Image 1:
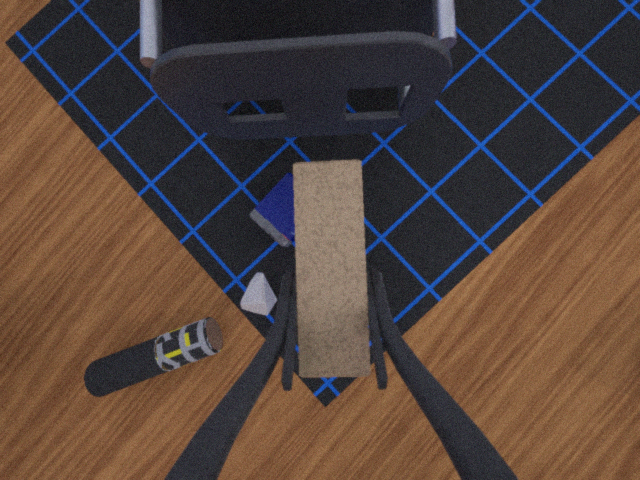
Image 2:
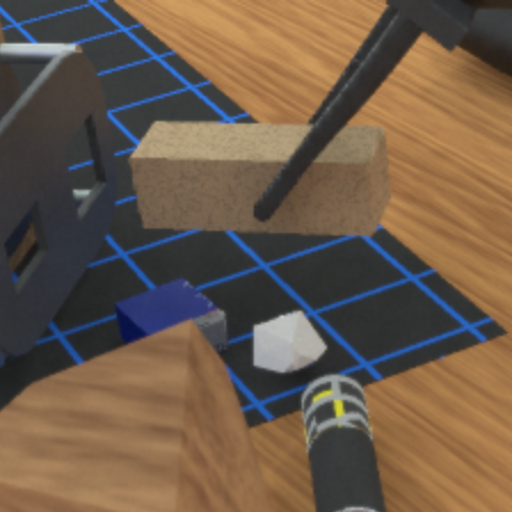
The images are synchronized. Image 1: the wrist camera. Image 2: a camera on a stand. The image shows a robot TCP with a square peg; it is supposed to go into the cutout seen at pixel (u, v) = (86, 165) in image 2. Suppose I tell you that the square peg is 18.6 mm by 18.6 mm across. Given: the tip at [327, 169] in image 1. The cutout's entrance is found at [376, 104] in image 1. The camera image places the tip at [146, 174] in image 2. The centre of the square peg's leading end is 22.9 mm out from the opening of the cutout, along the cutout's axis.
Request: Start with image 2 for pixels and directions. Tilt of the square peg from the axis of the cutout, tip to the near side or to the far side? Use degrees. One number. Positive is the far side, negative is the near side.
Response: 0
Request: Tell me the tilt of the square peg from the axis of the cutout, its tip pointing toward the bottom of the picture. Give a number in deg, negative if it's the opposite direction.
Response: 0
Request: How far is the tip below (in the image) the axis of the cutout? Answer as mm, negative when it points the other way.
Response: 2
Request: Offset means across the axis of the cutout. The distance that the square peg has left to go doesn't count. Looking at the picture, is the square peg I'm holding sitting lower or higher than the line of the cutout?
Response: lower
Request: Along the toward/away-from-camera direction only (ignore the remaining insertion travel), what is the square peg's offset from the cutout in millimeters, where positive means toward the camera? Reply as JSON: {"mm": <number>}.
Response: {"mm": 18}
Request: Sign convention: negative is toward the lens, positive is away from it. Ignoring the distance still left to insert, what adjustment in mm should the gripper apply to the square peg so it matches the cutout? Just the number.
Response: 18
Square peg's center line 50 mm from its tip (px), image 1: [333, 338]
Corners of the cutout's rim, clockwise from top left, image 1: [347, 90], [413, 86], [399, 117], [345, 120]
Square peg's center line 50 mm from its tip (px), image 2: [347, 180]
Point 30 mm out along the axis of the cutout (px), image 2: [198, 169]
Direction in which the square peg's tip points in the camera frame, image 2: [-0.97, -0.07, 0.22]
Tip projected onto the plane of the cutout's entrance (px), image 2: [57, 171]
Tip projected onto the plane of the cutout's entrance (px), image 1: [324, 96]
